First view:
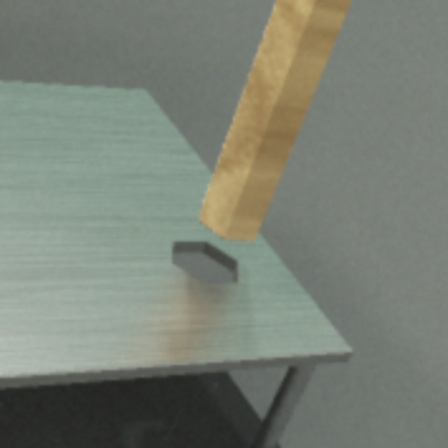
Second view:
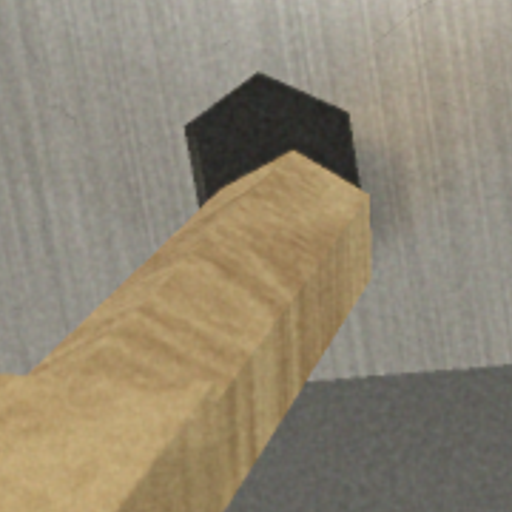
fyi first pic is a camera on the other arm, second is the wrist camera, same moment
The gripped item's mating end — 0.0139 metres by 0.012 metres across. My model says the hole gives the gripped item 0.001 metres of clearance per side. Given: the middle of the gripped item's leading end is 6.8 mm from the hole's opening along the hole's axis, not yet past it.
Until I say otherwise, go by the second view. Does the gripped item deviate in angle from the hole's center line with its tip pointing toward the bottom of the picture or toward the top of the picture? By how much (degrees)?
0°

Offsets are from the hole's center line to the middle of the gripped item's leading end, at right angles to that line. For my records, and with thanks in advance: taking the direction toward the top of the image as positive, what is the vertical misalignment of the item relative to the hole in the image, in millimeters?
-3.9 mm

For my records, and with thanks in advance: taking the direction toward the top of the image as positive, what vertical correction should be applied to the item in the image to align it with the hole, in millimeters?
+3.9 mm

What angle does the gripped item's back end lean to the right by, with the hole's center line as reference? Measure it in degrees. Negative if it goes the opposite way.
1

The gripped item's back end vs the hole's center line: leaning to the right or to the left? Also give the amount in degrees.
Right, 1°

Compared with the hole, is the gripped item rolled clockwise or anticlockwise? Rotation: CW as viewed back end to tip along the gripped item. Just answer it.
Clockwise

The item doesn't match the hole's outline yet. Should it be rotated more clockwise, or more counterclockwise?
It should be rotated more counterclockwise.
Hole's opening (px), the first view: (205, 262)
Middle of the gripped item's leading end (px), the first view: (227, 225)
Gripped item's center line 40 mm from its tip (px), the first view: (299, 36)
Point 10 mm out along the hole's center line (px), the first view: (221, 220)
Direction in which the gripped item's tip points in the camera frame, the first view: [-0.31, 0.68, 0.67]
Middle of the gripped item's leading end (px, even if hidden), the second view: (298, 231)
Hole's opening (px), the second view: (274, 166)
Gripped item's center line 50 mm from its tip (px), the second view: (130, 437)
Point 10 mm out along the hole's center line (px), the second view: (245, 193)
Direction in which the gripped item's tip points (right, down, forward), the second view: [-0.02, -0.33, 0.94]
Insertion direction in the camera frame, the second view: [0.00, -0.33, 0.94]
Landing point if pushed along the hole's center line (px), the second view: (316, 211)
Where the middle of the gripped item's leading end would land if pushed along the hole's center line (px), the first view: (215, 253)

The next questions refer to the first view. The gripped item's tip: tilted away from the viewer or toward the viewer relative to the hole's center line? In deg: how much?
Toward, 1°

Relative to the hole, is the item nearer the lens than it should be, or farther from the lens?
Farther
